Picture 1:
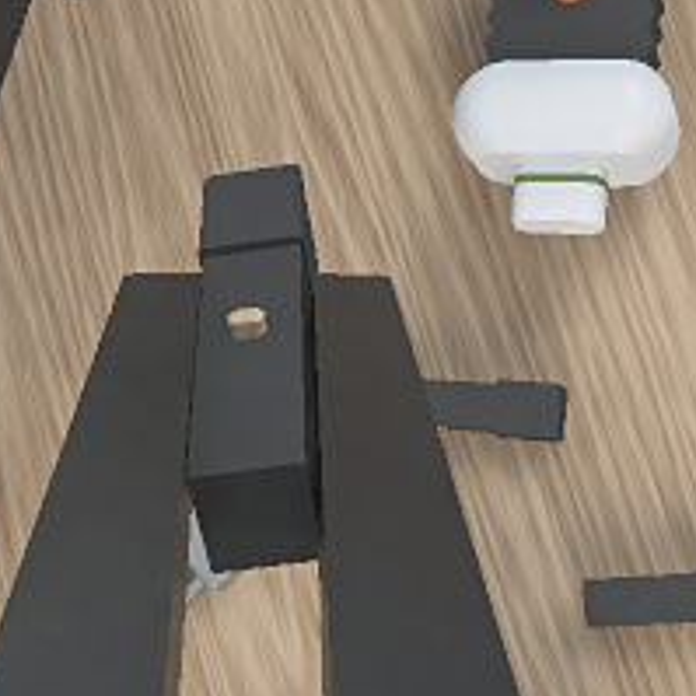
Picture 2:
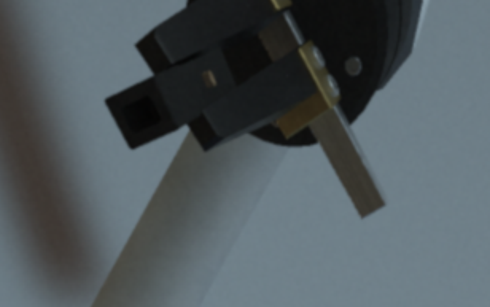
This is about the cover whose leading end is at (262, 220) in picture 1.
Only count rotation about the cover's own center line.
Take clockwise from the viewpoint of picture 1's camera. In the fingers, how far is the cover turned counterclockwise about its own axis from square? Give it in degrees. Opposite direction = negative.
10

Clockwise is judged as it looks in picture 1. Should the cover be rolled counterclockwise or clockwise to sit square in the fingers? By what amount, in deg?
clockwise, 10°

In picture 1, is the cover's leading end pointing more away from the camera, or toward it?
away

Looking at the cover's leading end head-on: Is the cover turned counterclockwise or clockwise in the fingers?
clockwise

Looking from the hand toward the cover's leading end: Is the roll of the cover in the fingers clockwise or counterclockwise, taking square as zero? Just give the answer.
counterclockwise
